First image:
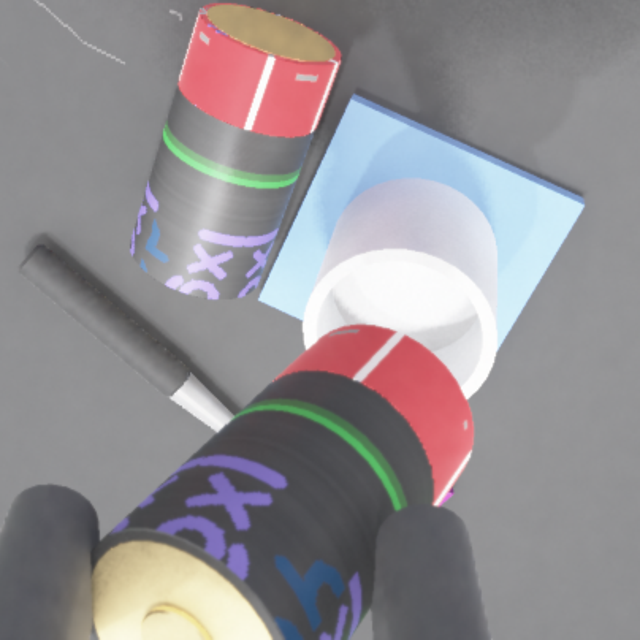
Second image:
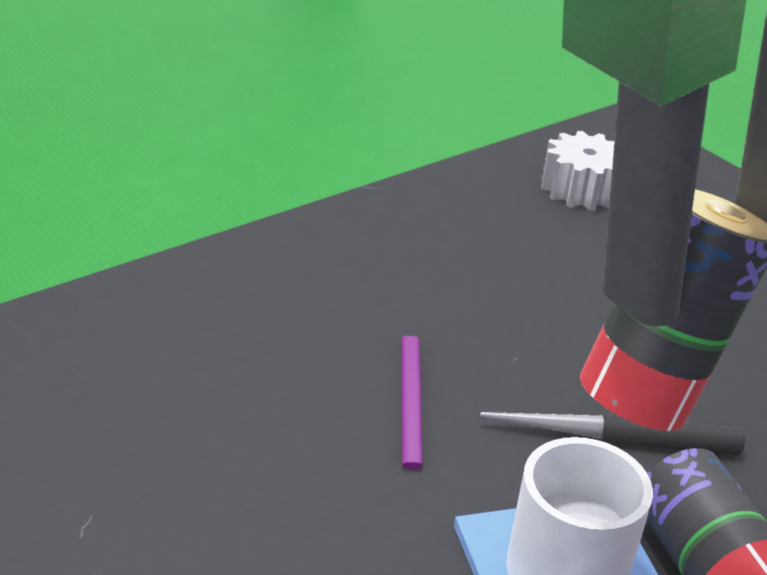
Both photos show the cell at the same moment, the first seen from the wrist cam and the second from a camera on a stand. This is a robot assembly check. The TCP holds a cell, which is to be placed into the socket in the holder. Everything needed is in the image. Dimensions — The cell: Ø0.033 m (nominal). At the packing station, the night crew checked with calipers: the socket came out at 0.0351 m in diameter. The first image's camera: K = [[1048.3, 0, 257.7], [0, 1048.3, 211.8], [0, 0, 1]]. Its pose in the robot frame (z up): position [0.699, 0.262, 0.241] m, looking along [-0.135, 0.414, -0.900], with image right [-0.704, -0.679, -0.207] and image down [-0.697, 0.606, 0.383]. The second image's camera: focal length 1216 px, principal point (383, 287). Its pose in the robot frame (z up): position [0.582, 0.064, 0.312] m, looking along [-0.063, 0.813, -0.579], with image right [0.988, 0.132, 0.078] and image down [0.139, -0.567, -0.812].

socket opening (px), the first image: (398, 336)
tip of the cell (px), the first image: (382, 410)
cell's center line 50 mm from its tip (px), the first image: (228, 590)
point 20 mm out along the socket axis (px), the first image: (389, 387)
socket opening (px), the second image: (588, 481)
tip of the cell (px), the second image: (632, 398)
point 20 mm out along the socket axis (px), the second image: (599, 434)
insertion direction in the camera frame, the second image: [-0.08, 0.81, 0.58]
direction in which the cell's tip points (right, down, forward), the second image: [-0.33, 0.86, 0.39]
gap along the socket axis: 41.0 mm
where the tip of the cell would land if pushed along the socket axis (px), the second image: (606, 498)
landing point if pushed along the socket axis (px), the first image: (402, 301)
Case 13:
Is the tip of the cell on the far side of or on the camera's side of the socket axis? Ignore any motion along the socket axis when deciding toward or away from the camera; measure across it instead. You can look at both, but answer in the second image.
camera's side
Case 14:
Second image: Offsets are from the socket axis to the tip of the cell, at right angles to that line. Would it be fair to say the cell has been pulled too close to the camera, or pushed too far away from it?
pulled
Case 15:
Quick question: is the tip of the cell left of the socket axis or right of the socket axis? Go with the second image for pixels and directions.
right
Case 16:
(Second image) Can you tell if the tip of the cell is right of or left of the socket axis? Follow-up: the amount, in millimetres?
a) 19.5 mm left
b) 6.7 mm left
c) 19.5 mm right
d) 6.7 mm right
d
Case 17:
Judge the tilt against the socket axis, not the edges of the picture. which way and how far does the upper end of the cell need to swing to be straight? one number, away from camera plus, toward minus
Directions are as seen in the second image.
-15°
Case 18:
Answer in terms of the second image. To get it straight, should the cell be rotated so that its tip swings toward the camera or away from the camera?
Away from the camera
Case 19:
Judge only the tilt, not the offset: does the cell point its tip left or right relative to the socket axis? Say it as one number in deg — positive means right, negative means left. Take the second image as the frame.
-11
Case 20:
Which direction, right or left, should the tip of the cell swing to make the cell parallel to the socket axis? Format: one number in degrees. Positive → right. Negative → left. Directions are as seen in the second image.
11
